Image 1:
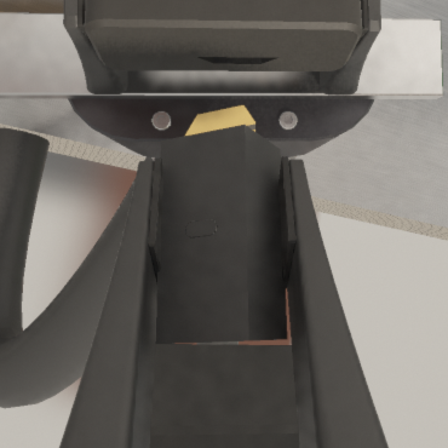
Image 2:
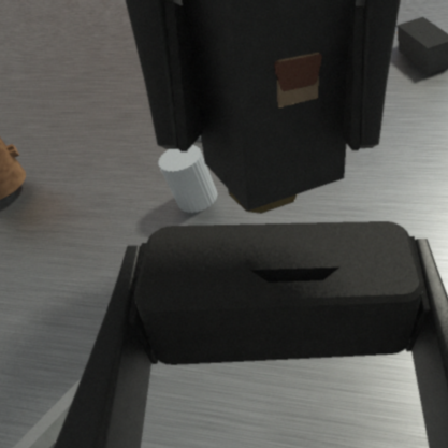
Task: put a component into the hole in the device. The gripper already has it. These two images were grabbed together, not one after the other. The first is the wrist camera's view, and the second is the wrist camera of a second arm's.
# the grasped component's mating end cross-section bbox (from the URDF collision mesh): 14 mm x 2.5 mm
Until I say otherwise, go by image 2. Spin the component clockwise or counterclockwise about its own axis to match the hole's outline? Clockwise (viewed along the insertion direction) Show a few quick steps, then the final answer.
Across its leading end, its midline runs from (249, 213) to (299, 197)
Matched to the hole, that would run from (246, 205) to (303, 204)
So it's rolled about 29° counterclockwise
Final answer: Clockwise
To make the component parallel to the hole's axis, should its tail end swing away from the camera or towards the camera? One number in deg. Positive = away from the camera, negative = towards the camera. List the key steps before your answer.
Leading end at (275, 205)
20 mm back along its center line: (270, 81)
If it were straight, that would be at (270, 85)
The difference has a component of 4.6 px away from the camera
At about 3.58 px/mm, that's 4.6 / 3.58 = 1.3 mm
Its tail end leans asin(1.3 / 20) = 4° that way, so its leading end points towards the camera
Final answer: -4
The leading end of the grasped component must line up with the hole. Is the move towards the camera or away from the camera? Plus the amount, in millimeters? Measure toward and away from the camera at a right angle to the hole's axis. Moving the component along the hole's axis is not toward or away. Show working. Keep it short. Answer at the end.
Image 2: leading end at (275, 205), hole at (295, 274)
Image 1: leading end at (222, 111), hole at (238, 60)
Let g be the gap along the axis, d the offset away from image 2's camera, and s the offset to the right in image 2
s ≈ -3.1 mm
In image 2 it looks 11.0 mm out along the axis: 0.68 g + 0.73 d + 0.02 s = 11.0
In image 1 it looks 8.9 mm out along the axis: 0.92 g - 0.4 d + 0.02 s = 8.9
Solving: g = 11.6 mm, d = 4.3 mm
Final answer: Towards, 4.3 mm
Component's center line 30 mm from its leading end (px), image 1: (223, 283)
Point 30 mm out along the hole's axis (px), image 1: (240, 217)
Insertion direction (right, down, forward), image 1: [-0.03, -0.97, 0.23]
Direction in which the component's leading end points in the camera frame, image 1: [-0.03, -0.96, 0.29]
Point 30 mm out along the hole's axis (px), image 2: (295, 113)
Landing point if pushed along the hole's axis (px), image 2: (277, 257)
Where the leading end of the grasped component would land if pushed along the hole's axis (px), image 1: (221, 50)
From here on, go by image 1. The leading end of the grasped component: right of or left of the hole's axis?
Left
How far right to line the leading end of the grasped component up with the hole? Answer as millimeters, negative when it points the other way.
+3.0
